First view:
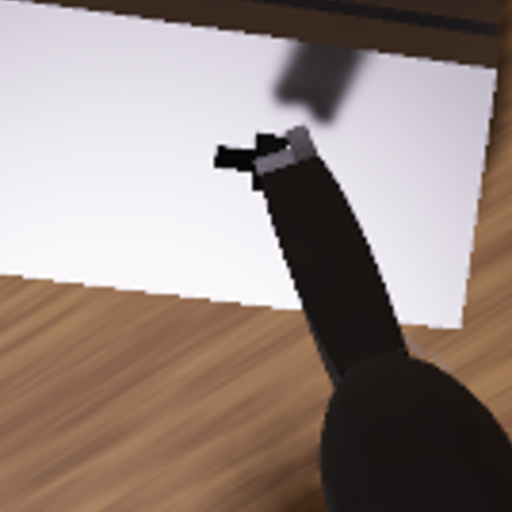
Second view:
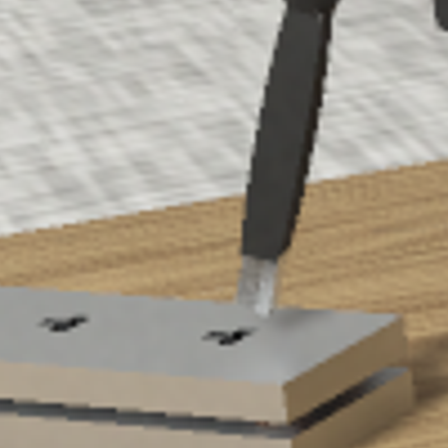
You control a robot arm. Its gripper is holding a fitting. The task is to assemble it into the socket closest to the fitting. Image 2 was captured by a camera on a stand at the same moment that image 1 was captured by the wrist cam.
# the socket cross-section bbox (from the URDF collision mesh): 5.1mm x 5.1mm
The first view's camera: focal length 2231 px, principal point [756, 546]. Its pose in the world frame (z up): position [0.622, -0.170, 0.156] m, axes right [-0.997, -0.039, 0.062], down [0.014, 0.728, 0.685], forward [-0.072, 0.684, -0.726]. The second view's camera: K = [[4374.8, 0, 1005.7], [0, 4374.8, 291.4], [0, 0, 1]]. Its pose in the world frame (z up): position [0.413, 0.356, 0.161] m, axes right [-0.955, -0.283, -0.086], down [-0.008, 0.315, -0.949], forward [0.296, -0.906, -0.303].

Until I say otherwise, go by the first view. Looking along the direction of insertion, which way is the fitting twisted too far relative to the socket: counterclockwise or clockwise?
counterclockwise
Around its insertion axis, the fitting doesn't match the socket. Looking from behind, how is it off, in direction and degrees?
Counter-clockwise by 21°
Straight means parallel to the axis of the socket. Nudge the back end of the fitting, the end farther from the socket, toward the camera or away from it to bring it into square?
Away from it
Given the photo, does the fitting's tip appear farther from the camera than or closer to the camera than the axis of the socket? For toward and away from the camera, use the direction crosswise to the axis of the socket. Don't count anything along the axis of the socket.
Closer
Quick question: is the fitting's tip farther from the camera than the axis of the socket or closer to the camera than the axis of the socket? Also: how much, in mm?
Closer, 2.8 mm
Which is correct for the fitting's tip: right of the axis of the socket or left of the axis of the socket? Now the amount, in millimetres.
Right, 2.4 mm
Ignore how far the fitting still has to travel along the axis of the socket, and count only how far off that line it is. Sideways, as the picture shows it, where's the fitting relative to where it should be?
Too far right
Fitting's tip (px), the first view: [285, 157]
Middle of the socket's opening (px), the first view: [250, 161]
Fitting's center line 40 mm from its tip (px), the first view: [397, 429]
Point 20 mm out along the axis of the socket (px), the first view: [221, 322]
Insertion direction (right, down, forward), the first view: [-0.06, -0.69, 0.73]
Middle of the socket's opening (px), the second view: [225, 335]
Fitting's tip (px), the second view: [254, 307]
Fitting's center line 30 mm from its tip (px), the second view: [300, 58]
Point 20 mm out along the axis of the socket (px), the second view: [201, 169]
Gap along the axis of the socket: 2.7 mm
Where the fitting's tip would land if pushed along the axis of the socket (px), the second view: [257, 330]
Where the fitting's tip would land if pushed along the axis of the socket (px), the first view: [288, 137]
